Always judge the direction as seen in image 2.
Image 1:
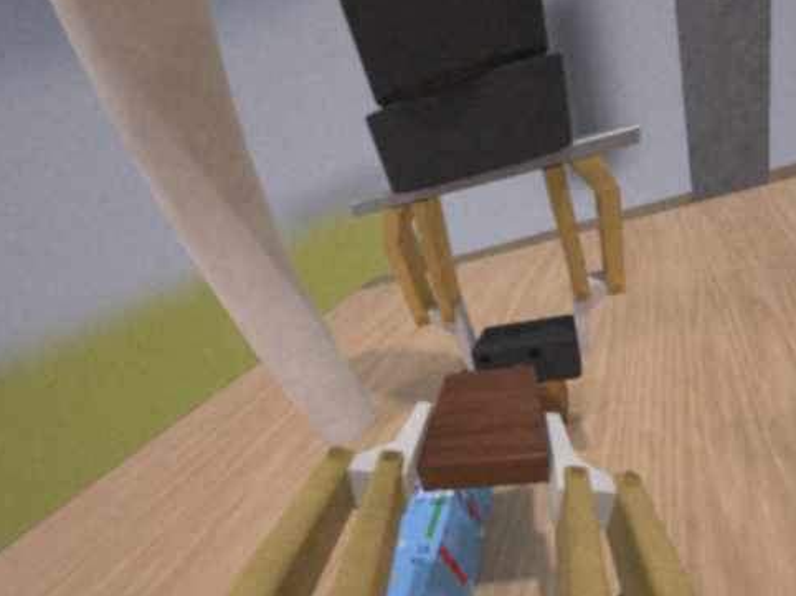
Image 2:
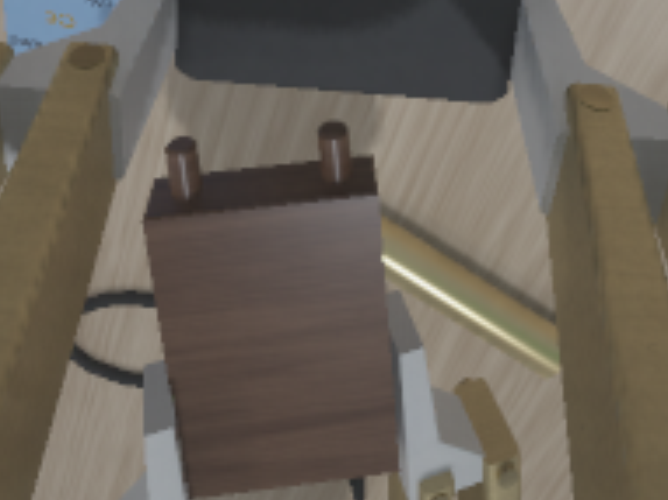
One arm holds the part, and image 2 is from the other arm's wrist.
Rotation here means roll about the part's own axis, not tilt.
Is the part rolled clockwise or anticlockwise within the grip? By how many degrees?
12.1° clockwise
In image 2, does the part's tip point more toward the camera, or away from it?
Toward
